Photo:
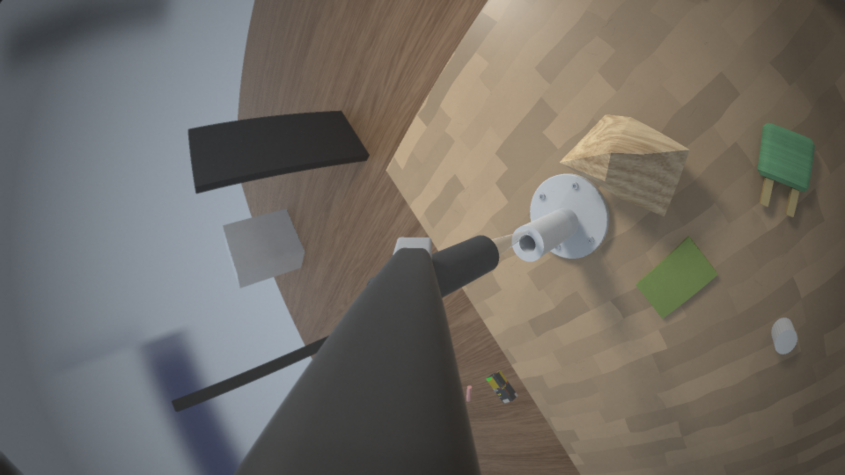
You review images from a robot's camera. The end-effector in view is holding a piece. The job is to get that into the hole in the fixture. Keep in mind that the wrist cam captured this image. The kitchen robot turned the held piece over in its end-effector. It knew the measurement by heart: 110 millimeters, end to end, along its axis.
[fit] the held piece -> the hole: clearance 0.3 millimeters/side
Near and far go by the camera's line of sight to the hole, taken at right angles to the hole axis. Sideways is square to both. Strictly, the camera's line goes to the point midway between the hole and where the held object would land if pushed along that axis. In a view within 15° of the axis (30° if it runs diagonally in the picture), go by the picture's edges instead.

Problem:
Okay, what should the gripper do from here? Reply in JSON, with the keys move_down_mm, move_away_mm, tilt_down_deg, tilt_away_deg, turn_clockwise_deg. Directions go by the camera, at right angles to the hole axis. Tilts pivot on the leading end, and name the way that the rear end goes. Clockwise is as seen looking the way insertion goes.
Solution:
{"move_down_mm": 6.6, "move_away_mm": 5.6, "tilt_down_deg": 0, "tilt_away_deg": 0, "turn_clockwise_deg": 0}

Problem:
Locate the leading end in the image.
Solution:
(528, 231)

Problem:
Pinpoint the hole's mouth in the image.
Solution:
(527, 244)

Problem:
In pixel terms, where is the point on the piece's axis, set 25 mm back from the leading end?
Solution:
(506, 242)

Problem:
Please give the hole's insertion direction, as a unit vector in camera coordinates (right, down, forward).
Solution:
[0.73, -0.27, 0.63]

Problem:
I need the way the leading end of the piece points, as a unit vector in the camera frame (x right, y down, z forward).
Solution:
[0.73, -0.27, 0.63]

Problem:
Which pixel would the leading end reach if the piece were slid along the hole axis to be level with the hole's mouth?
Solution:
(529, 231)
